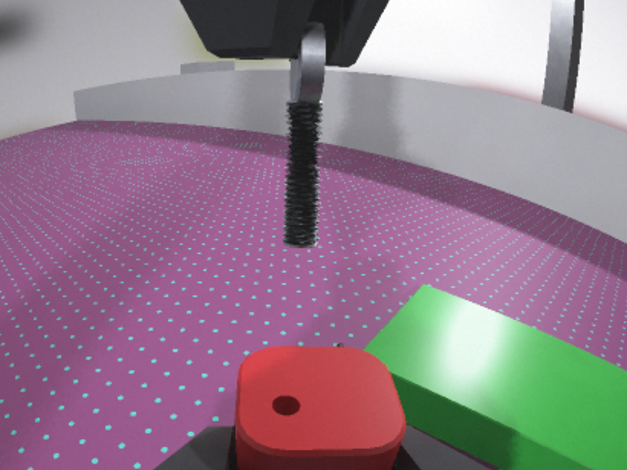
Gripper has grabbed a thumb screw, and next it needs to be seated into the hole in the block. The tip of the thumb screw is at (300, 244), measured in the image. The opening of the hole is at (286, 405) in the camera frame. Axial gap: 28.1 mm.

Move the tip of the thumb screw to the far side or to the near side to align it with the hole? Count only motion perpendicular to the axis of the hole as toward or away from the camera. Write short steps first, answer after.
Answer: Tip at (300, 244), hole at (286, 405)
Gap along the axis ≈ 28.1 mm
Pushed straight in, it lands at (288, 420)
Its miss has a component of 15.4 px to the near side
Scale that way ≈ 4.68 px/mm
Offset = 15.4 / 4.68 = 3.3 mm
Answer: far side

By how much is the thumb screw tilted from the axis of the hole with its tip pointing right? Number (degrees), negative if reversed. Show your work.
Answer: Tip at (300, 244)
20 mm back along its center line: (305, 62)
If it were straight, that would be at (309, 58)
The difference has a component of 3.4 px left
At about 10.2 px/mm, that's 3.4 / 10.2 = 0.3 mm
Its rear end leans asin(0.3 / 20) = 1° that way, so its tip points right
Answer: 1

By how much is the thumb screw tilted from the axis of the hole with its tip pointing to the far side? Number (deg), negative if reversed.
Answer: -9
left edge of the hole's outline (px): (271, 404)
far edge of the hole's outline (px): (286, 395)
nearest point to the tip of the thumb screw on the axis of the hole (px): (296, 233)
